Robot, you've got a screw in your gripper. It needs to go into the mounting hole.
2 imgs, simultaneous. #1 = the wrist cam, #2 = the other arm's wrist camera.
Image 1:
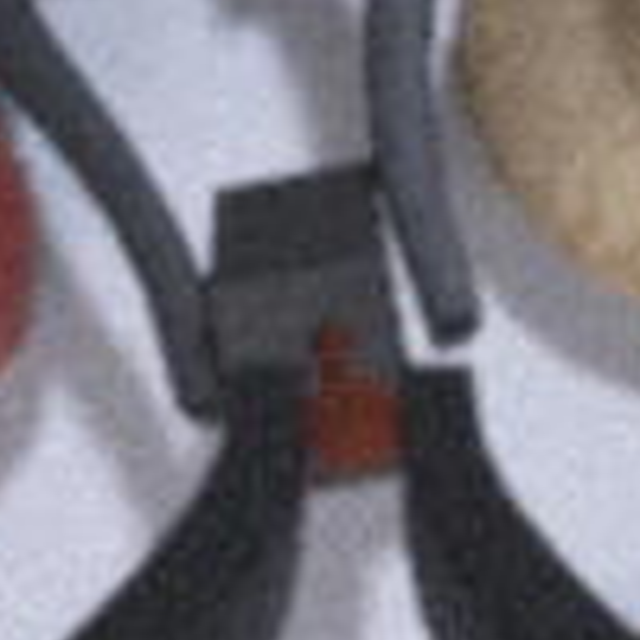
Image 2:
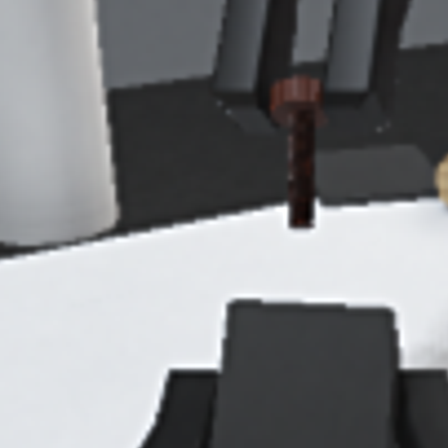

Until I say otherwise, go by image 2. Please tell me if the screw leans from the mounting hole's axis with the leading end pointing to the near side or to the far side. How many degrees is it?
1.5 deg to the near side

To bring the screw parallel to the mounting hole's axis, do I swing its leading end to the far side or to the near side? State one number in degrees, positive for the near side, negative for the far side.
-1.5

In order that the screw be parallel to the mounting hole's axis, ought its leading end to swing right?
No

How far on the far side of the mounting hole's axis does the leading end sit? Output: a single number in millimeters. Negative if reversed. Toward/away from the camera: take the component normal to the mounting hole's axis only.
-5.7

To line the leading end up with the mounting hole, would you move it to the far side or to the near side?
Far side

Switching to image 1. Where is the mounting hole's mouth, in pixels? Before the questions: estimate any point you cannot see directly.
[329, 344]

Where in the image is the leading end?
[331, 342]

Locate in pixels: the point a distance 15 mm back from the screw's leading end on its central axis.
[347, 403]

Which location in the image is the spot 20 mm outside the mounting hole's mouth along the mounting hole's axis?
[336, 422]

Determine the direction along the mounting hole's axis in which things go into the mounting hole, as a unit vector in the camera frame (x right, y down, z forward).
[-0.04, -0.35, 0.93]

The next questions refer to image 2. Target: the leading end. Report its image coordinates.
[300, 227]

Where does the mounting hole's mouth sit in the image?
[304, 317]

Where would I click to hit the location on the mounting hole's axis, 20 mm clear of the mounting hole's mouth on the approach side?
[315, 189]

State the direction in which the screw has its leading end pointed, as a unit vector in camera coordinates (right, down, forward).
[-0.01, 0.95, -0.31]

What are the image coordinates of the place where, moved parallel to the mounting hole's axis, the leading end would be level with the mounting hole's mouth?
[293, 306]

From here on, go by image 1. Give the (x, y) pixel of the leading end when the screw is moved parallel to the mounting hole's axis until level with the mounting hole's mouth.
[327, 300]
